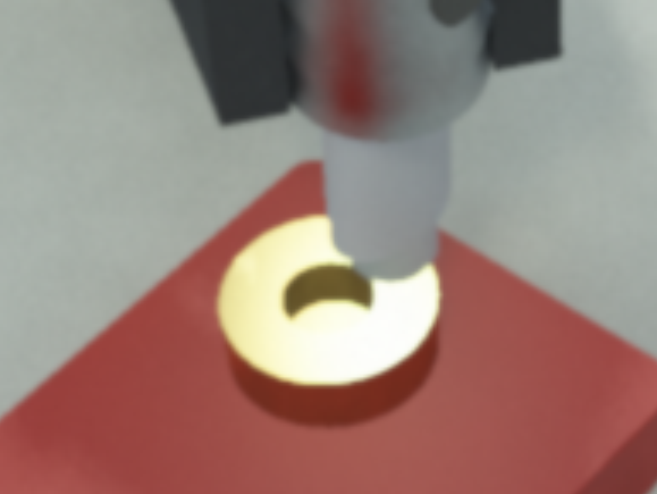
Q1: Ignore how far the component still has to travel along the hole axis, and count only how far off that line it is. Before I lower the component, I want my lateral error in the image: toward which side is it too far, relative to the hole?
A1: The right.

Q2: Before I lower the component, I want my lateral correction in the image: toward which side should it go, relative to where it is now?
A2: The left.

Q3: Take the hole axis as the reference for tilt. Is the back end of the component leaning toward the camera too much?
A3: Yes

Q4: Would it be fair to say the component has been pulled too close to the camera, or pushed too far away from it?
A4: pushed
